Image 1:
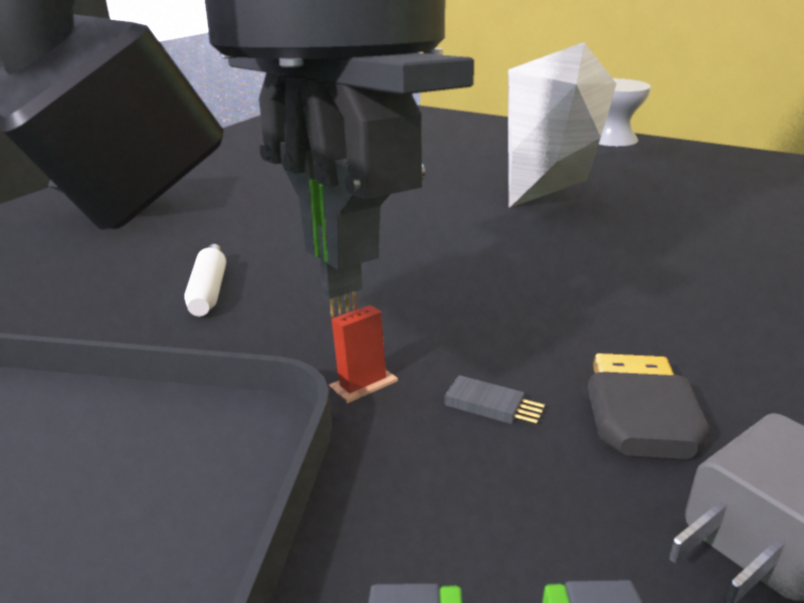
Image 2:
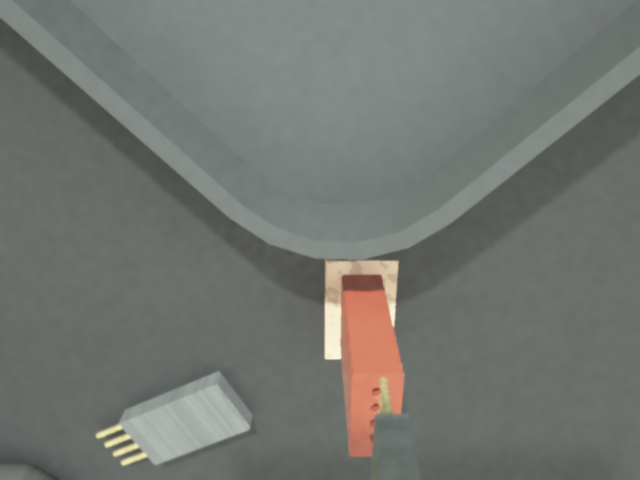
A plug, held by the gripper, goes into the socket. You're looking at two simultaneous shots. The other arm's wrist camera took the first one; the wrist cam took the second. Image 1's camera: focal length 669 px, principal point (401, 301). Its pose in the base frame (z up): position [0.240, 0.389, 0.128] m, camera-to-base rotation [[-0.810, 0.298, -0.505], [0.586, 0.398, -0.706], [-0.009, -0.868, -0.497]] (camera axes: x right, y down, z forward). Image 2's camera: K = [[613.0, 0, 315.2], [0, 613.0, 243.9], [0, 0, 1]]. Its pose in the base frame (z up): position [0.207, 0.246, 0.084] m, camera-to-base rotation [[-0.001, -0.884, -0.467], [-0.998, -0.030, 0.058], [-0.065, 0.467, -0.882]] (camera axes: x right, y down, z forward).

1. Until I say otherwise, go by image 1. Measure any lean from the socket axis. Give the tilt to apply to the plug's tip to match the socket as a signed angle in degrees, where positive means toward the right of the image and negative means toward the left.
+2.4°
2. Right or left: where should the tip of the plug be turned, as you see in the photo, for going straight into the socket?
right
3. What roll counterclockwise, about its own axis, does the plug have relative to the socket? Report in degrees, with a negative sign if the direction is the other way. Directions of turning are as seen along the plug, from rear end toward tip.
0.0
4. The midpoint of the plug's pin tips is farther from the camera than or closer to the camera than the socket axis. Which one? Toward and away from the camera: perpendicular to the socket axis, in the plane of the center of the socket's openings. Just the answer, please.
closer
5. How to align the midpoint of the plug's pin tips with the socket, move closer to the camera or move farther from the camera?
farther
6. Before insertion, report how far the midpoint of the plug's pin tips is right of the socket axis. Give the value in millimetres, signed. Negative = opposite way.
-3.6
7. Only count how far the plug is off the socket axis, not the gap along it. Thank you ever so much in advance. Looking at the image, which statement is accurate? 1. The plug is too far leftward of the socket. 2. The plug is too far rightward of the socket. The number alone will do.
1
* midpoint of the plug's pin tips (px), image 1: (344, 312)
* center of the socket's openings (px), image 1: (356, 315)
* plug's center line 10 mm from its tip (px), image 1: (342, 281)
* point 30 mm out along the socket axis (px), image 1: (347, 219)
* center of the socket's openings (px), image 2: (375, 416)
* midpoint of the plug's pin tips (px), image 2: (381, 404)
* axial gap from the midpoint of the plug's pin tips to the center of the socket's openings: 2.1 mm
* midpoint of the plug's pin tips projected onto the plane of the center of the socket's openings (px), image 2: (379, 392)
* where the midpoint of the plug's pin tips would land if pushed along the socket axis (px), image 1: (344, 319)
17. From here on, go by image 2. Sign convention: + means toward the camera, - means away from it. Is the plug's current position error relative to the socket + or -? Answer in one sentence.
The error is +.
